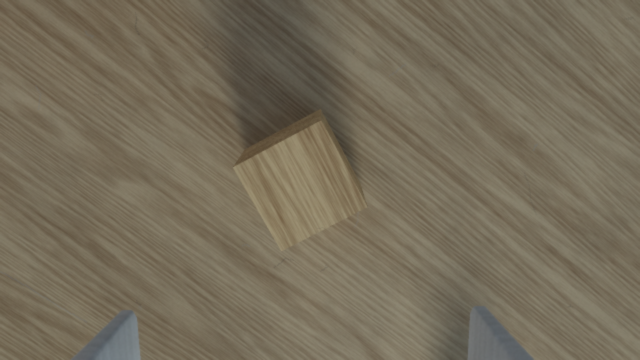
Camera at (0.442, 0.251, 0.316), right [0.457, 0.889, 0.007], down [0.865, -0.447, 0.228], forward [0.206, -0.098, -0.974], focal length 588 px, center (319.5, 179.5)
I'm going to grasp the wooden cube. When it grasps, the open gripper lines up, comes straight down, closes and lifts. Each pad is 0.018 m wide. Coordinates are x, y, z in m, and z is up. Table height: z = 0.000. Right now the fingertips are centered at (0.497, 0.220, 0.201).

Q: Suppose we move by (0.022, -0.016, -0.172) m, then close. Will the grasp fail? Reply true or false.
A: true
